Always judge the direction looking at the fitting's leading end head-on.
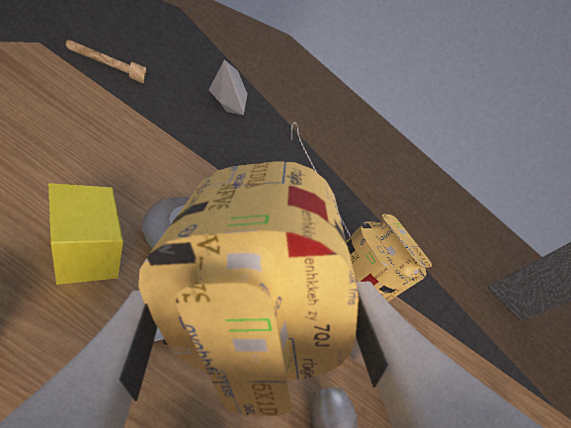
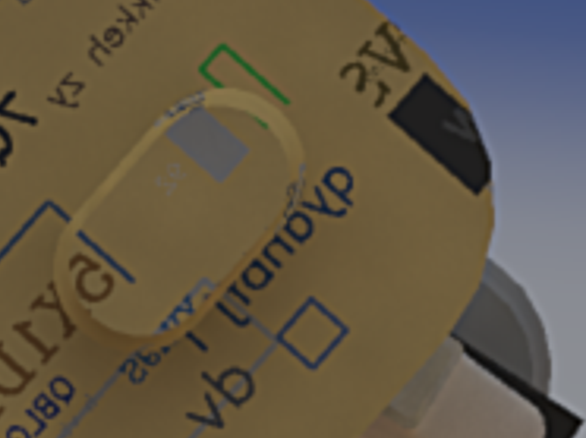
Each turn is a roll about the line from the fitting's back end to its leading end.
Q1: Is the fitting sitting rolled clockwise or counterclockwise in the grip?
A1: clockwise
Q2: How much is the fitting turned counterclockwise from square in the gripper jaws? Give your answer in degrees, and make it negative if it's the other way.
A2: -8.3
